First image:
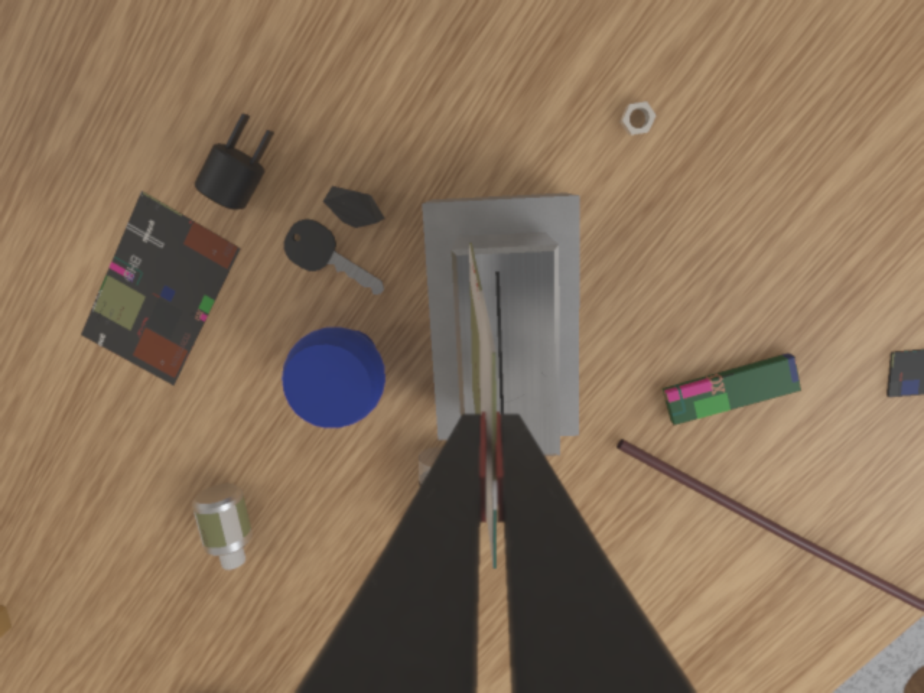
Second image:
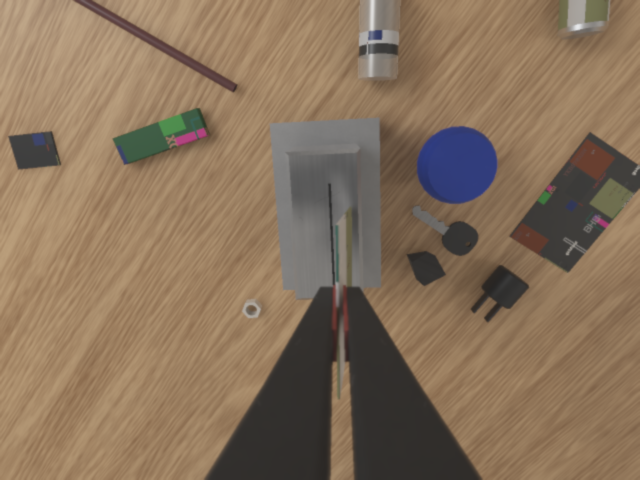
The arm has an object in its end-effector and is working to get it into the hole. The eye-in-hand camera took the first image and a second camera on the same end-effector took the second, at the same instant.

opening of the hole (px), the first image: [500, 348]
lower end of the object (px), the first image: [472, 320]
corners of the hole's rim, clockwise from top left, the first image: [495, 274], [499, 274], [504, 417], [500, 417]
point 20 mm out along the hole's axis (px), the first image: [501, 365]
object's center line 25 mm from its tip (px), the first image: [476, 350]
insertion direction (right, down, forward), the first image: [0.04, -0.28, 0.96]
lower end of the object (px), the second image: [351, 259]
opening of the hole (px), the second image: [331, 236]
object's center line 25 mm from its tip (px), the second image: [348, 270]
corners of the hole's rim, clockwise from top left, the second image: [328, 185], [330, 185], [335, 284], [332, 284]
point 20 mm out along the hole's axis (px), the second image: [331, 248]
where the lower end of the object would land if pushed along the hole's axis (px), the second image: [350, 257]
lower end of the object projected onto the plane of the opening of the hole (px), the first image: [472, 317]

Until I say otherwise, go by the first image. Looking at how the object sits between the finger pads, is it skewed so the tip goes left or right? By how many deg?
4 degrees left

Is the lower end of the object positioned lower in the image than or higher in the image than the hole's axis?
higher

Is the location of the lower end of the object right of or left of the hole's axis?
left

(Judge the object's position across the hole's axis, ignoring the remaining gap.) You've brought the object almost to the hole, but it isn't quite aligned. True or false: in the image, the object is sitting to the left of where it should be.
True

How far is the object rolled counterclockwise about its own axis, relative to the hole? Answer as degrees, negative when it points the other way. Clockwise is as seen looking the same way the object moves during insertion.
-1

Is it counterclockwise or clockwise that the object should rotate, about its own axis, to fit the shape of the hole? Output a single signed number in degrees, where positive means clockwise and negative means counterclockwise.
-1

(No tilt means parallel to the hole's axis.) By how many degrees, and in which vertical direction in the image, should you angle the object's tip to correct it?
8° down

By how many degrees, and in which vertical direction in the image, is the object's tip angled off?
8° up

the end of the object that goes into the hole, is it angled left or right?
left

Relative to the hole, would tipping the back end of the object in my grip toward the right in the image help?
No
